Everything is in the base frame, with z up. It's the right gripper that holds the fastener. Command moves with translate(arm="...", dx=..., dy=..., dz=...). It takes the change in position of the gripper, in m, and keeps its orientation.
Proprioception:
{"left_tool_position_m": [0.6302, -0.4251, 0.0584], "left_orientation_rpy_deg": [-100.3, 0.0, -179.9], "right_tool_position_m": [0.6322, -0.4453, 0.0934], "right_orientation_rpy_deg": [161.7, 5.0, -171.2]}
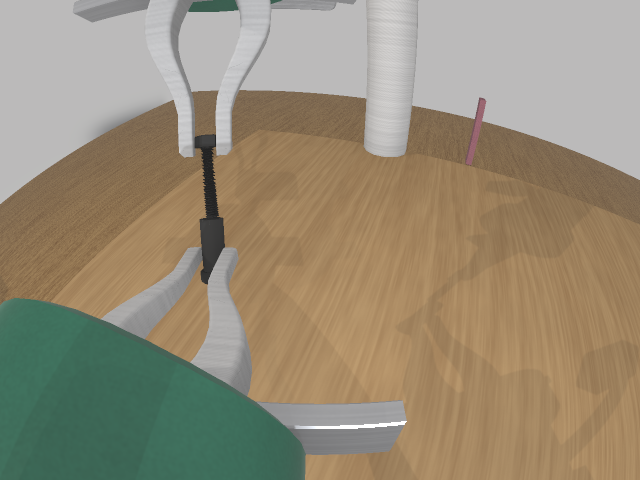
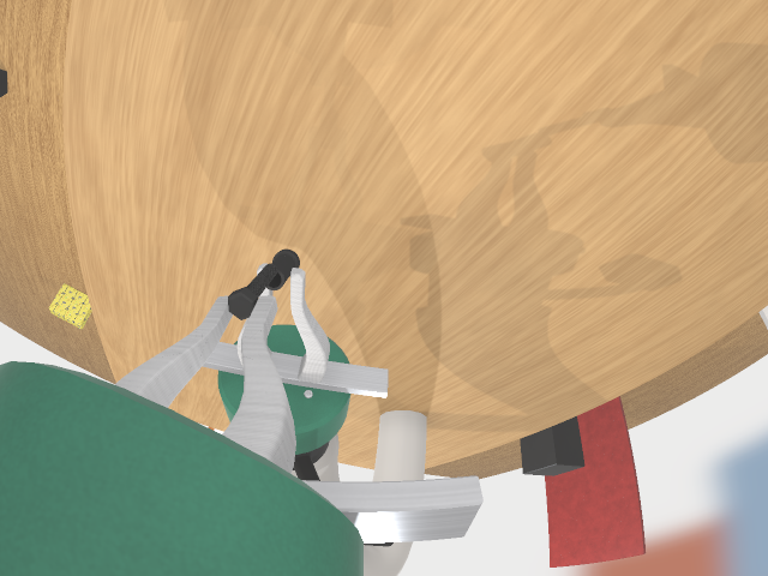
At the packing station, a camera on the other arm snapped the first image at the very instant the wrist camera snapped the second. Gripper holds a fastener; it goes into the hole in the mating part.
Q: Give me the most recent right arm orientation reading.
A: [161.7, 5.0, -171.2]

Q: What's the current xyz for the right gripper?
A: [0.6322, -0.4453, 0.0934]
